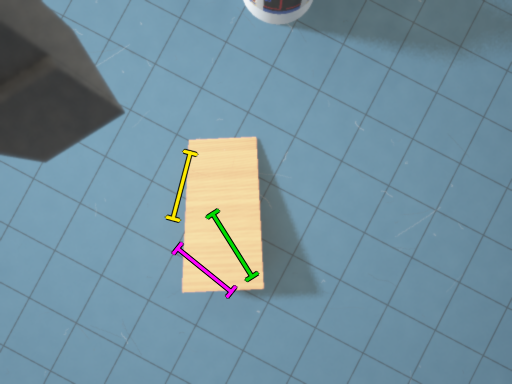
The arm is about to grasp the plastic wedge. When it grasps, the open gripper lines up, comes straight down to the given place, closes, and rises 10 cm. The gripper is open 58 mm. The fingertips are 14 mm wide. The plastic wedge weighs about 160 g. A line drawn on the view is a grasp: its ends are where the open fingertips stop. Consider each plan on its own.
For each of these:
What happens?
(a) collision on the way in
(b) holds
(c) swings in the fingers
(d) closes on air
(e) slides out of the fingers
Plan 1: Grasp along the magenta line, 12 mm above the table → e
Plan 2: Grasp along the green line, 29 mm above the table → a
